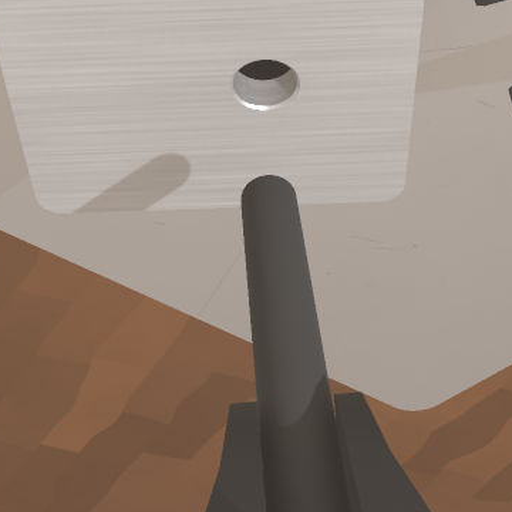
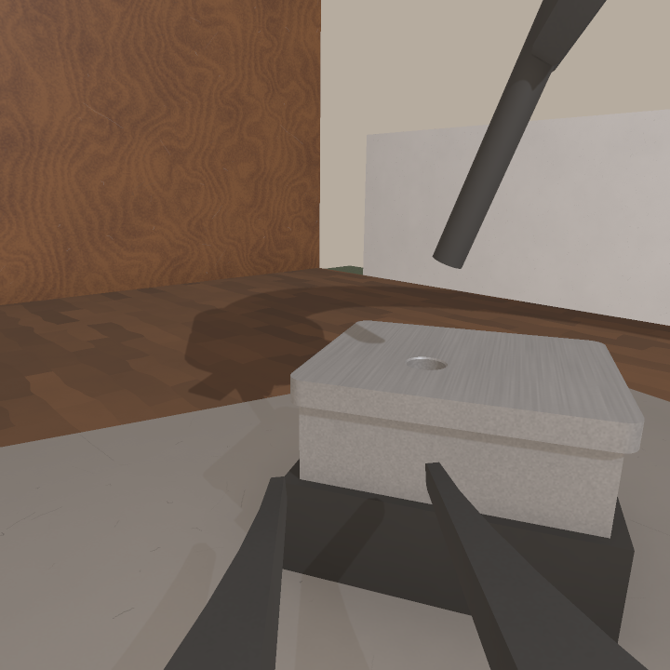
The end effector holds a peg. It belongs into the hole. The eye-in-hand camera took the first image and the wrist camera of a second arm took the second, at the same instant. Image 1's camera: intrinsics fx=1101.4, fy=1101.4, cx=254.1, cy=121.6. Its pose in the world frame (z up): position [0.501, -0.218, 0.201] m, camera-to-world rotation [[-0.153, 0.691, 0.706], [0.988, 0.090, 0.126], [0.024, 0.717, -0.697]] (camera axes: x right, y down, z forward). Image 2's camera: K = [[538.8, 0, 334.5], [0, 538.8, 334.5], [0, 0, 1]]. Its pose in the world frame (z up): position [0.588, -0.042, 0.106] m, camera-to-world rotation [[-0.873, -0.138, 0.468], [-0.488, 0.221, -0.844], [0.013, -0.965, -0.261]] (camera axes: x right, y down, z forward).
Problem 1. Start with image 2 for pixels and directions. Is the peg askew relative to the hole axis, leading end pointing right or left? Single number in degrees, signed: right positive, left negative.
-20
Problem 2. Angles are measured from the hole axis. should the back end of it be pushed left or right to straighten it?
left
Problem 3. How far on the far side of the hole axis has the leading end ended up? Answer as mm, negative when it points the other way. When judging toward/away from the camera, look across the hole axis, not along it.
-0.3
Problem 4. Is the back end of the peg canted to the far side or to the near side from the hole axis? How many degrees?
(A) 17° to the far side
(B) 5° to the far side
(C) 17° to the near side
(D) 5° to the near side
D
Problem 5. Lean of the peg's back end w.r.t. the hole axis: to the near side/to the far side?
Near side
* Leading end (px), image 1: (268, 199)
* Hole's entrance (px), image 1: (265, 85)
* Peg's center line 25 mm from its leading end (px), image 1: (279, 287)
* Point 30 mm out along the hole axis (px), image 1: (270, 211)
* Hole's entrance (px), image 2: (426, 363)
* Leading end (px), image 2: (447, 262)
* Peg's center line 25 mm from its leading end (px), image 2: (484, 176)
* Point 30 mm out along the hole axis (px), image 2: (431, 264)
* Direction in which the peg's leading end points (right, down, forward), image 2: [-0.33, 0.86, 0.39]
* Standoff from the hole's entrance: 30.9 mm
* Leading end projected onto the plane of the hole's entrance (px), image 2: (440, 364)
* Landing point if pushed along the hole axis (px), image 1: (263, 68)
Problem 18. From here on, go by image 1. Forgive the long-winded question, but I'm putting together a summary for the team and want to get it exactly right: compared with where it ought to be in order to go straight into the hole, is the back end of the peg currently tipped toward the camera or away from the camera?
Toward
